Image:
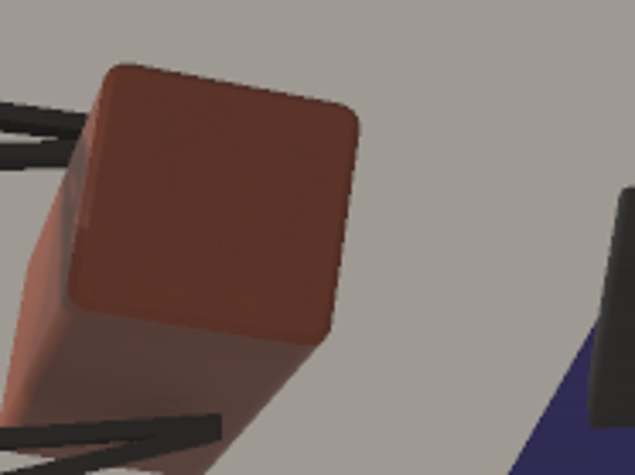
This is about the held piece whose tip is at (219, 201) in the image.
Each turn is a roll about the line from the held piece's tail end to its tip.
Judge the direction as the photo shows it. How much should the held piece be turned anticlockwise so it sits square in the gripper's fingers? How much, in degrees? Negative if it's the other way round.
13

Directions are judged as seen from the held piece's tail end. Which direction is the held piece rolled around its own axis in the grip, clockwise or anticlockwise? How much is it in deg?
Anticlockwise, 13°
